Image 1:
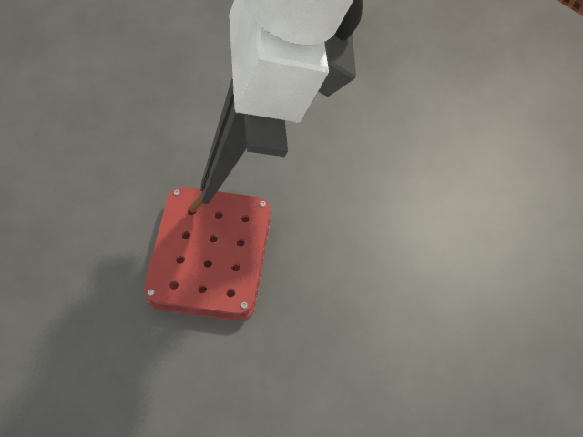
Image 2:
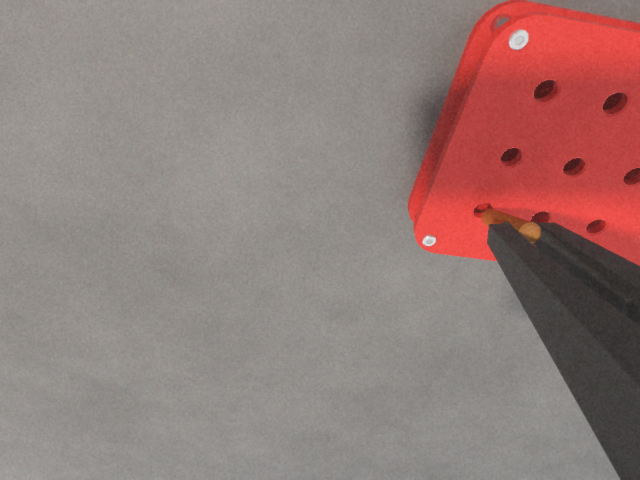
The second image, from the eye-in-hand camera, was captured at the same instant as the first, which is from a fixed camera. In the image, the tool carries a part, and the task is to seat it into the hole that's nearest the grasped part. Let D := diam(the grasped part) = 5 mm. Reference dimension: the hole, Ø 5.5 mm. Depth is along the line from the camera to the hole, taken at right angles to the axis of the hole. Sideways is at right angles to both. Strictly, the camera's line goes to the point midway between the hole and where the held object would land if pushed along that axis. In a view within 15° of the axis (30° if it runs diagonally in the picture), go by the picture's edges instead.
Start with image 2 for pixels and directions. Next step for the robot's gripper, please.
Tilt the part's tail end 13° left and 27° away from the camera, pivoting on its tip. Shift the part 0.8 mm left. Then push it straight in.
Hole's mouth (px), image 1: x=191, y=211
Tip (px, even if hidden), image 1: x=192, y=209
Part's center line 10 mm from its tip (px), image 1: x=198, y=202
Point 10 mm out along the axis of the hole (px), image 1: x=190, y=203
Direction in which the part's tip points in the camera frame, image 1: [-0.53, 0.47, 0.71]
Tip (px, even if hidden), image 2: x=489, y=217
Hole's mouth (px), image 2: x=483, y=211
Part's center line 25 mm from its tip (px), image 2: x=526, y=231
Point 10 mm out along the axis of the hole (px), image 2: x=494, y=233
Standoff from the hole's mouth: 3.2 mm
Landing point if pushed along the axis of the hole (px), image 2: x=486, y=210
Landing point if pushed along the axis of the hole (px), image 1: x=192, y=211
